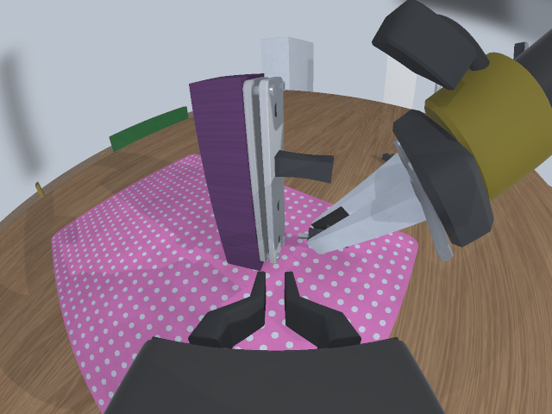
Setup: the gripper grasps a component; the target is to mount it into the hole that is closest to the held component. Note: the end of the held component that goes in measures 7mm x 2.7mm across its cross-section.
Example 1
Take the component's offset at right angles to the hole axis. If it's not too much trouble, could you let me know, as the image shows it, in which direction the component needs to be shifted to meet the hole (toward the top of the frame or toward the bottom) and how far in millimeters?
Toward the bottom of the frame, 5.2 mm
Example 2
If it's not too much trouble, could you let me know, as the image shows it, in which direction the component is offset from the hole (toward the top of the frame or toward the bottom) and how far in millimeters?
Toward the top of the frame, 5.2 mm
